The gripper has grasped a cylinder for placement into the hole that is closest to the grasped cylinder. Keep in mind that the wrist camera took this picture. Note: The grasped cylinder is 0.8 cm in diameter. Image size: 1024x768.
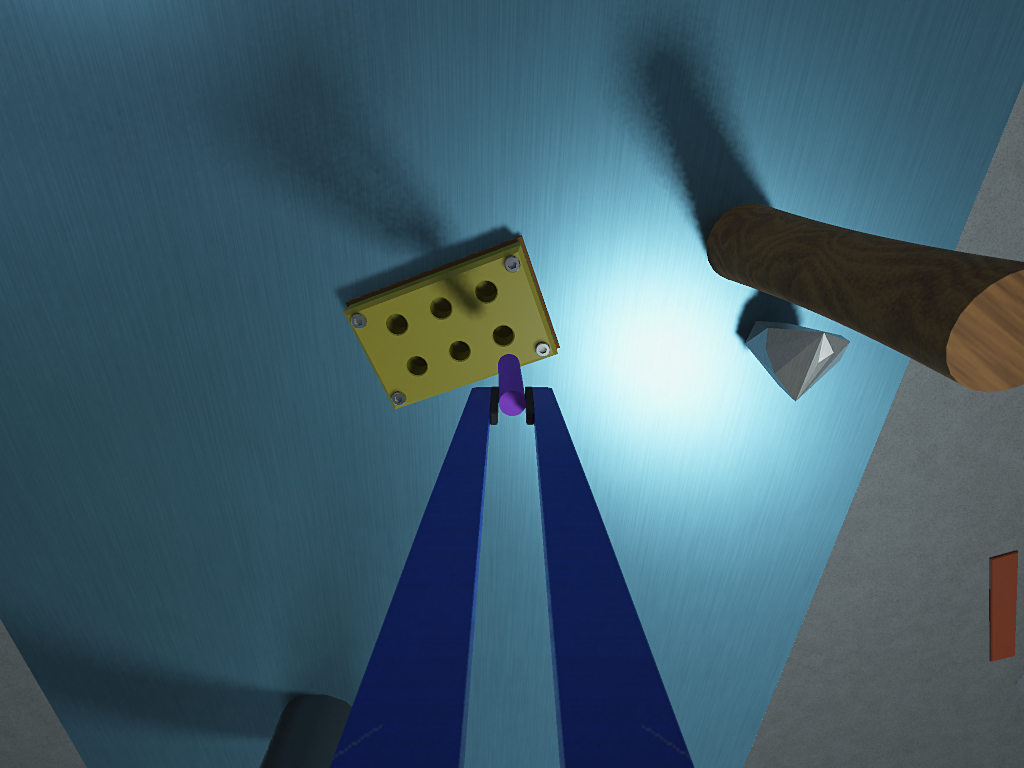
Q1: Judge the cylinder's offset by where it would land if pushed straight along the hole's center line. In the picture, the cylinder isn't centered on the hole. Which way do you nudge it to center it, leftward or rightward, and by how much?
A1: Leftward, 2.3 mm
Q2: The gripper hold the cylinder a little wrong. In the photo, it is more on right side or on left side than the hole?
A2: Right side
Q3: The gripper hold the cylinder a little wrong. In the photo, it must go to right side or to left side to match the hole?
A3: Left side
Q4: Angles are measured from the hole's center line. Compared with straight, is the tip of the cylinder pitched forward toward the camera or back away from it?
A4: The tip is pitched back away from the camera.
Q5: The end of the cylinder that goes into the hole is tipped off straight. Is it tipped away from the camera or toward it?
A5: away
